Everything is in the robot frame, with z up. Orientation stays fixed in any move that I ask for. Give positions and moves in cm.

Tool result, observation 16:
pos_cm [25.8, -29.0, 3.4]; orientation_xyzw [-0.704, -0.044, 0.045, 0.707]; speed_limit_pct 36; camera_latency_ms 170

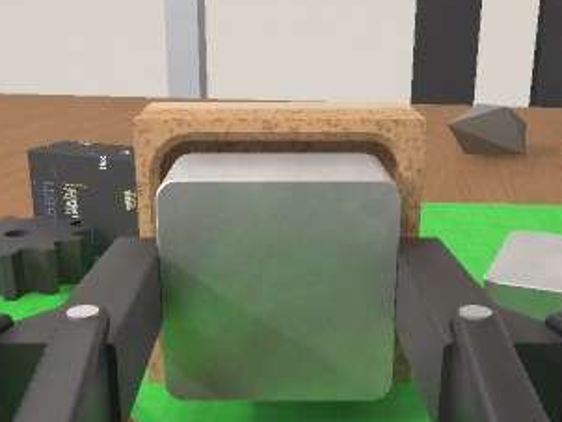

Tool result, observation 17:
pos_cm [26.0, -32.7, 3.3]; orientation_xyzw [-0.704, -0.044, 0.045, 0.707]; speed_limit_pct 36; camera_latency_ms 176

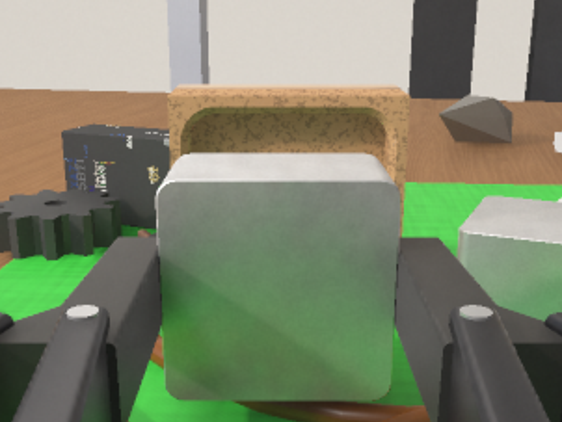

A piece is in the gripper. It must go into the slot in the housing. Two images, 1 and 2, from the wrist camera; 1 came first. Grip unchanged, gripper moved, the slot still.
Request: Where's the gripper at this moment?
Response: [26.0, -32.7, 3.3]

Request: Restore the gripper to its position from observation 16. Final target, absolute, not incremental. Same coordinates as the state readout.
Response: [25.8, -29.0, 3.4]

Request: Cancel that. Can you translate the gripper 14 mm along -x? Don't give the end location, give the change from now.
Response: [-1.4, 0.0, 0.0]
